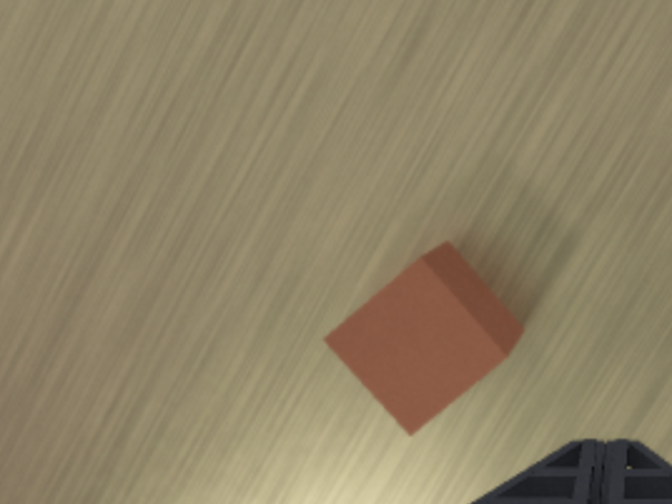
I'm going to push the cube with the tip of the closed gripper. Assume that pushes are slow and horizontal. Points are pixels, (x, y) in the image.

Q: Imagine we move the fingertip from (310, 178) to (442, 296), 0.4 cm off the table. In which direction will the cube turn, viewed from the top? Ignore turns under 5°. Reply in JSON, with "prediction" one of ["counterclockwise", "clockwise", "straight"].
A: {"prediction": "clockwise"}
